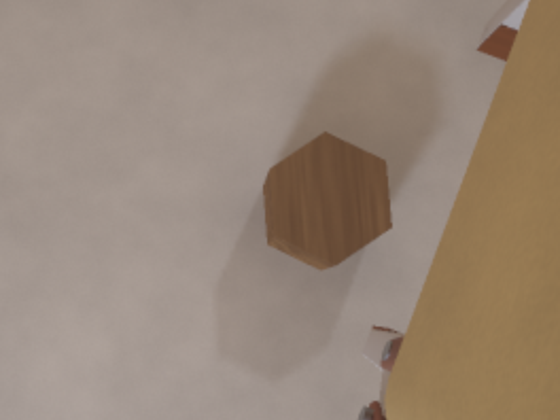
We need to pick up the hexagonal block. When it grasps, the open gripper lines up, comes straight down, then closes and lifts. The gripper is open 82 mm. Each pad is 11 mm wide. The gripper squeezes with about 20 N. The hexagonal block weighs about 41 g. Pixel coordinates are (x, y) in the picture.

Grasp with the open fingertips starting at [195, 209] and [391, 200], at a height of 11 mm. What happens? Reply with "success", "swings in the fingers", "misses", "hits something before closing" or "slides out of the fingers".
success
